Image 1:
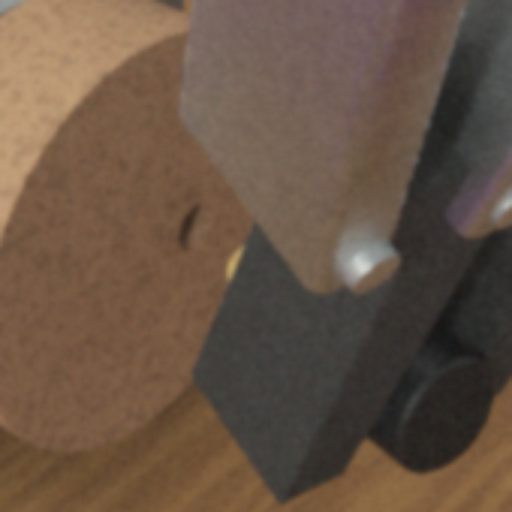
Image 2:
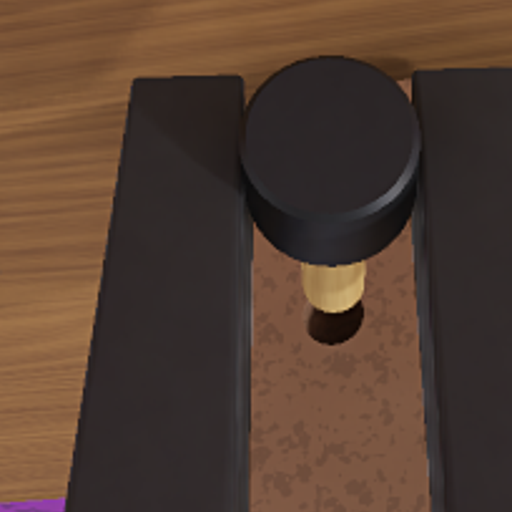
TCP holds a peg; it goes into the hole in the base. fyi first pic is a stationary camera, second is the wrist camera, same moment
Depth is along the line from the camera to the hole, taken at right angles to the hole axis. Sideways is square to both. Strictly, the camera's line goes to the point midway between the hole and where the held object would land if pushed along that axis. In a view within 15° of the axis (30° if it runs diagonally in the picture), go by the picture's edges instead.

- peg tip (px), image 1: (246, 265)
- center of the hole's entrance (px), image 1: (195, 227)
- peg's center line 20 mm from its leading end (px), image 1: (370, 359)
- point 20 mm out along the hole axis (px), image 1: (341, 300)
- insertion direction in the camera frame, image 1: [-0.75, -0.32, 0.58]
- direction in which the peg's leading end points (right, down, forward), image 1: [-0.60, -0.38, 0.70]
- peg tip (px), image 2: (333, 282)
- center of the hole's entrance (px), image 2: (333, 314)
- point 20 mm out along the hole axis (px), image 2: (279, 237)
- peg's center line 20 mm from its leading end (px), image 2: (331, 195)
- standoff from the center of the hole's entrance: 9 mm
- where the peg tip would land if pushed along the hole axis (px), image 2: (355, 314)
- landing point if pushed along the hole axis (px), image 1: (183, 233)
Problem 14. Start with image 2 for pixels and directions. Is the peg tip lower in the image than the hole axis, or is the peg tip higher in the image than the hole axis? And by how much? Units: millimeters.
0 mm
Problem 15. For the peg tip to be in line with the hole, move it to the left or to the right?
left
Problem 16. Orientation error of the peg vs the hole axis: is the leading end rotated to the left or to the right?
left
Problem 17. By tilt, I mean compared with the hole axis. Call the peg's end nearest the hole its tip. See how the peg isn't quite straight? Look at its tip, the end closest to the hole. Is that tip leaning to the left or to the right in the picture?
Left
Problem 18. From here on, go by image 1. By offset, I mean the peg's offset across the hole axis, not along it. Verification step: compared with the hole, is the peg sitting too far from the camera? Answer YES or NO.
NO
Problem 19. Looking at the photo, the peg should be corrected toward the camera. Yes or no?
No
